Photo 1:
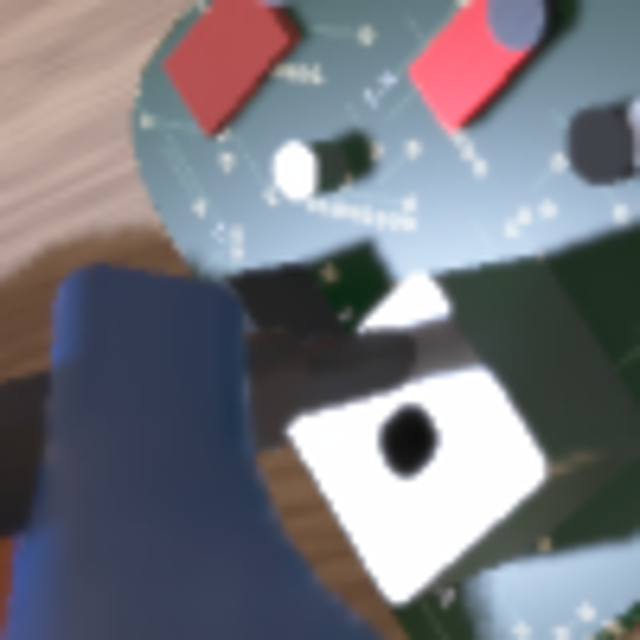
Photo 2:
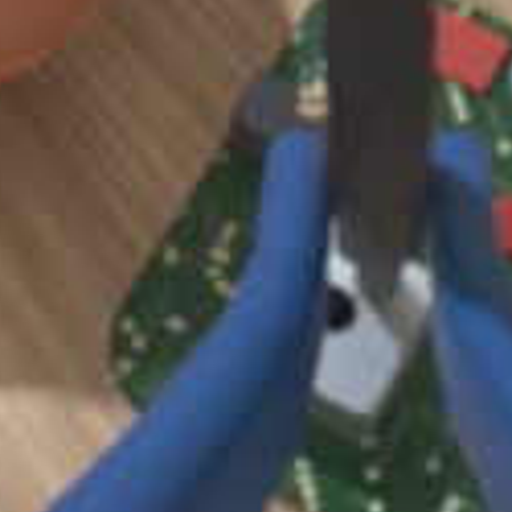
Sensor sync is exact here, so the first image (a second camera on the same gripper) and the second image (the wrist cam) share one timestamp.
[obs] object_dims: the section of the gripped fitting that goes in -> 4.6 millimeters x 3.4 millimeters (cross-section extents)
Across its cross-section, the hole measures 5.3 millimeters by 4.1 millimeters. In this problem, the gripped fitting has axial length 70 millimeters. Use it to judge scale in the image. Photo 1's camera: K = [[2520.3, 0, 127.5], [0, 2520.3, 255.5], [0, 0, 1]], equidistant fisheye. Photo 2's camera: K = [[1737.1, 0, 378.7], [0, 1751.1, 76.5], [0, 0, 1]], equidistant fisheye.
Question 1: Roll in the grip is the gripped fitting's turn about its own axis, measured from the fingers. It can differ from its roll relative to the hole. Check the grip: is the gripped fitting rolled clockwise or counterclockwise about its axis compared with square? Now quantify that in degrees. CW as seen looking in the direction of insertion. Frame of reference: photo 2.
0.0 deg

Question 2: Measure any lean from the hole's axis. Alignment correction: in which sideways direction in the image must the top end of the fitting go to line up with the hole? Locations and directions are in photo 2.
Right

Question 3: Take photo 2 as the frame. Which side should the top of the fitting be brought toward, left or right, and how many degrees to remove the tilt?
Right, 2.5°

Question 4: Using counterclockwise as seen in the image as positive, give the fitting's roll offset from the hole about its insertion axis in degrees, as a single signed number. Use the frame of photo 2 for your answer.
28.9

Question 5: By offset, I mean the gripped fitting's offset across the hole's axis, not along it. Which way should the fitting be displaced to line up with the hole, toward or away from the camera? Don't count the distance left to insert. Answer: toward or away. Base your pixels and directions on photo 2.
toward

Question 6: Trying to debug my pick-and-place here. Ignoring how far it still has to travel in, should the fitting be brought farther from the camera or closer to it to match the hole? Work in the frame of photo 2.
Closer

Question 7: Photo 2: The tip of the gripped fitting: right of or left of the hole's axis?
Right

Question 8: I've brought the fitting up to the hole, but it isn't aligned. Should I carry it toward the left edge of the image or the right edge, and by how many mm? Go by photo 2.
The left edge, 4.3 mm
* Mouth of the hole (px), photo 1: [408, 441]
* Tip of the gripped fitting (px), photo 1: [395, 357]
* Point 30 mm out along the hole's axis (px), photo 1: [39, 534]
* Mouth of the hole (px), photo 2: [329, 307]
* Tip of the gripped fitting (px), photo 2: [379, 280]
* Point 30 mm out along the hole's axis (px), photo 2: [335, 193]
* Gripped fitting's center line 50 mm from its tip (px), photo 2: [379, 43]
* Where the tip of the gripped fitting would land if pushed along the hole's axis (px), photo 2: [379, 281]
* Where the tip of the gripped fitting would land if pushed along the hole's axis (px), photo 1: [398, 357]

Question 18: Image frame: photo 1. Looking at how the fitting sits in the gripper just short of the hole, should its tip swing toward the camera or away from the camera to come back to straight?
Its tip should swing 2.0° away from the camera.
